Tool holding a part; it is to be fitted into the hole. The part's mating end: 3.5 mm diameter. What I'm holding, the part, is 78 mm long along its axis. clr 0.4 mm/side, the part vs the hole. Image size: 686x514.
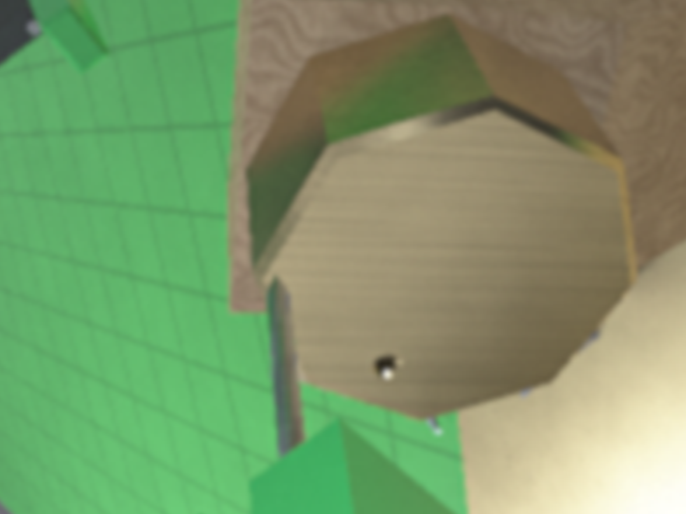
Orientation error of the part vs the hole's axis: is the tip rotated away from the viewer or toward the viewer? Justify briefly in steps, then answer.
Tip at (275, 276)
30 mm back along its center line: (287, 401)
If it were straight, that would be at (289, 419)
The difference has a component of 16.5 px toward the viewer
At about 5.6 px/mm, that's 16.5 / 5.6 = 2.9 mm
Its back end leans asin(2.9 / 30) = 6° that way, so its tip points away from the viewer
Answer: away
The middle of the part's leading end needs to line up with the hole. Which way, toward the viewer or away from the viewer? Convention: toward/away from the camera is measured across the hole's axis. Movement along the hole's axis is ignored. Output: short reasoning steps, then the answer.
Tip at (275, 276), hole at (386, 365)
Gap along the axis ≈ 10.7 mm
Pushed straight in, it lands at (272, 235)
Its miss has a component of 147.1 px toward the viewer
Scale that way ≈ 4.59 px/mm
Offset = 147.1 / 4.59 = 32.0 mm
Answer: away
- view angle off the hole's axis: 43°
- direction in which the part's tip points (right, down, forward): [0.00, -0.48, 0.88]
